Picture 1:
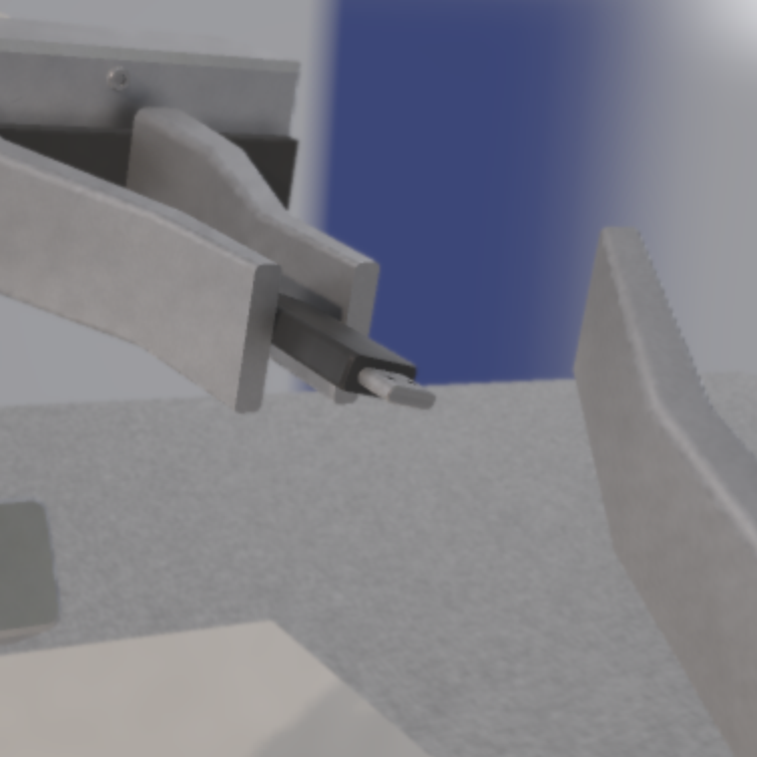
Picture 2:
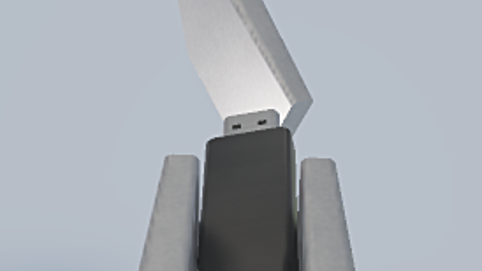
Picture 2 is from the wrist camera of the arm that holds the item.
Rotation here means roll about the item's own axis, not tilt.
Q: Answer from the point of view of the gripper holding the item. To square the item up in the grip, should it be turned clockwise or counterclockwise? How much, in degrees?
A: 13° clockwise

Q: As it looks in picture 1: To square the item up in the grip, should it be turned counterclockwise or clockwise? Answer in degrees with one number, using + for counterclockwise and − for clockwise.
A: +13

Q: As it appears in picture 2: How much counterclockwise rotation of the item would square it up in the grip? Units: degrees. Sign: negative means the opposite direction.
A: -13

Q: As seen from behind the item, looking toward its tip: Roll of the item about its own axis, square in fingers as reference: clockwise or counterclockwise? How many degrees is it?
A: 13° counterclockwise
